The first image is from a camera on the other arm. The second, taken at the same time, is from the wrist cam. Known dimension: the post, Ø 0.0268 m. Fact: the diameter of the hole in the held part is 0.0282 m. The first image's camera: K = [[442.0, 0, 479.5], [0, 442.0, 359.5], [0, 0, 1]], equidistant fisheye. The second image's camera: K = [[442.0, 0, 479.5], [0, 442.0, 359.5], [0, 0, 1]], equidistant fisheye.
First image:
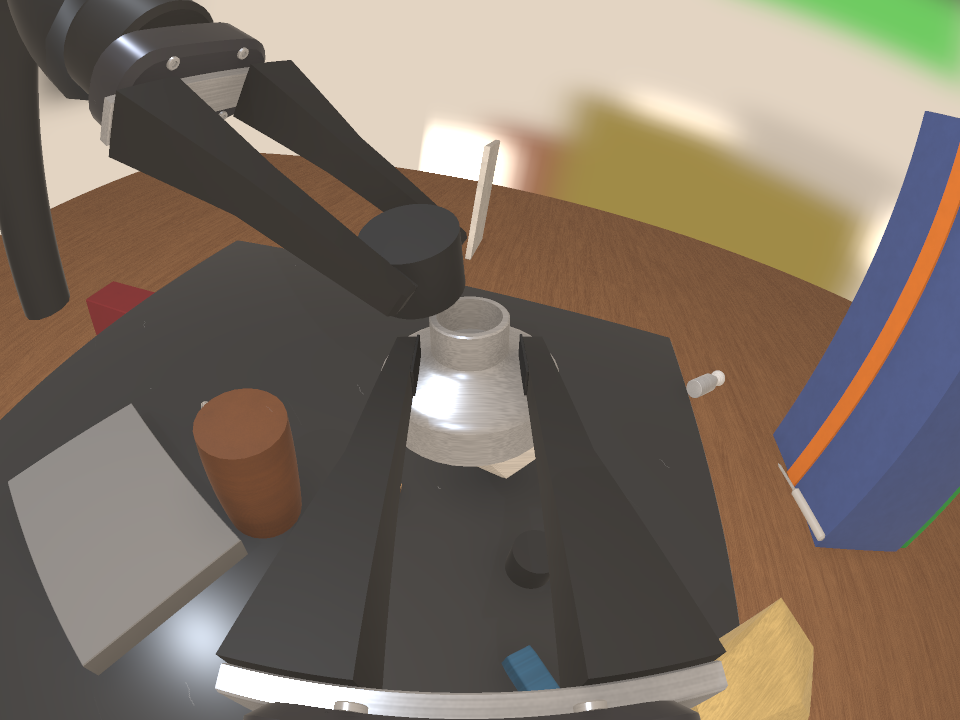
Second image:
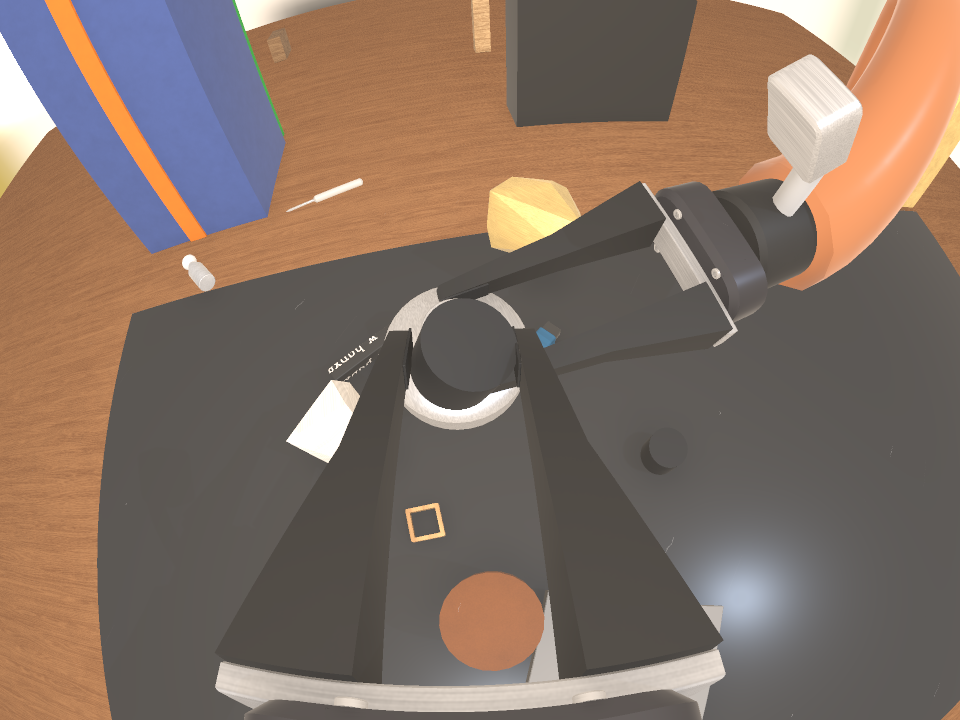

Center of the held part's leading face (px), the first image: (418, 285)
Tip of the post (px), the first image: (469, 315)
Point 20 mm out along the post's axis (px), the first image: (469, 259)
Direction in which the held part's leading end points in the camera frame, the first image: [0.06, 0.62, 0.79]
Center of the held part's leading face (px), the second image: (453, 367)
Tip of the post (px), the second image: (455, 328)
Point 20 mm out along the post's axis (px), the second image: (453, 305)
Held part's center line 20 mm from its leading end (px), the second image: (468, 346)
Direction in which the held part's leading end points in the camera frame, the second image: [-0.29, 0.35, 0.89]
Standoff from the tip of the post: 7.5 mm
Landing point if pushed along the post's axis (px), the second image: (453, 373)
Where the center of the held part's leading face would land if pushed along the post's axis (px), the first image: (420, 305)
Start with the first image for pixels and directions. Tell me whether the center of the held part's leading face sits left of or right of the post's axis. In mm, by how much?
Left, 16.5 mm
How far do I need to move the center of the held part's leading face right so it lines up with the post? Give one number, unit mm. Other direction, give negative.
16.5
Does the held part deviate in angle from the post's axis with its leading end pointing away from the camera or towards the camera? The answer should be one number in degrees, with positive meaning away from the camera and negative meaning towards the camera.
15
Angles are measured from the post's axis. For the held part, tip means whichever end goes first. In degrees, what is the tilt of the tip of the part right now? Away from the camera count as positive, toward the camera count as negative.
+15°
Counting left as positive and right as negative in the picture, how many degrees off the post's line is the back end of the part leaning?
5°
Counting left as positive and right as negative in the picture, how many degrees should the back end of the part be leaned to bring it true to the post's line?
-5°
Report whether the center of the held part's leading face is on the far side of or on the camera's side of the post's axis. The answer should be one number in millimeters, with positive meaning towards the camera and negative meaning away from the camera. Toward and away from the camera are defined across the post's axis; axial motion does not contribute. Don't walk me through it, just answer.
-8.0
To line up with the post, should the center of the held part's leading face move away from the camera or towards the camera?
Towards
